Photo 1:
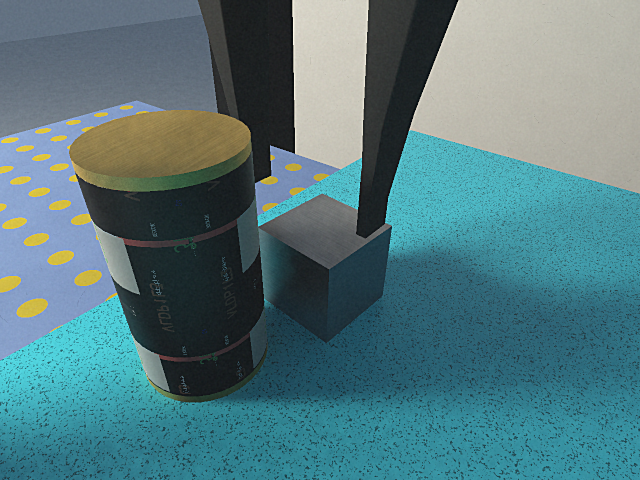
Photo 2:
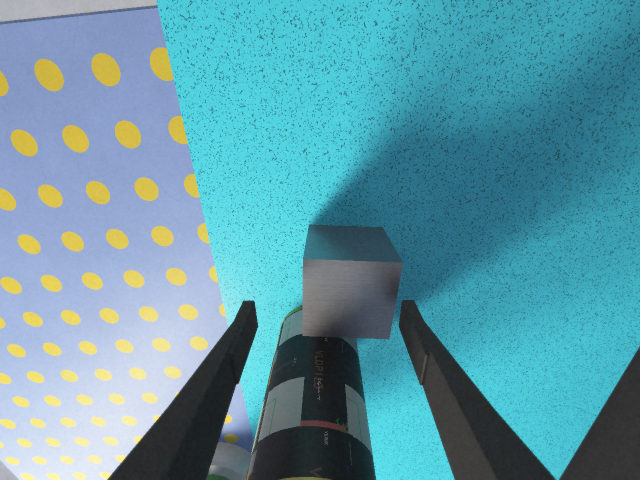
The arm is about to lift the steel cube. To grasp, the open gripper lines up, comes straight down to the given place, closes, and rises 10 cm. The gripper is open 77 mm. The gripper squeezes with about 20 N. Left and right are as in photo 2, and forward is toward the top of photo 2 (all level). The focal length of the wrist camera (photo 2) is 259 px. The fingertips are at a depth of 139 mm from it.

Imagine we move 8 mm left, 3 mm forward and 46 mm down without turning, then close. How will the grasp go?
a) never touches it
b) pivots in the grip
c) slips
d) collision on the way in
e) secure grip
d

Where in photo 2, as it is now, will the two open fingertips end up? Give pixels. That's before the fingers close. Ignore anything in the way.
(260, 266) and (371, 266)

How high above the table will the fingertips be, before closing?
19 mm

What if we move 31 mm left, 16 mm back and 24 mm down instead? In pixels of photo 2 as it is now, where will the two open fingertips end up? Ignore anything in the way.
(220, 308) and (339, 308)

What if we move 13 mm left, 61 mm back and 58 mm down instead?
(265, 325) and (356, 325)

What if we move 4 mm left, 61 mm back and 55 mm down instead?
(274, 329) and (368, 329)

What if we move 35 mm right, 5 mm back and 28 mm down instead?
(321, 292) and (442, 291)
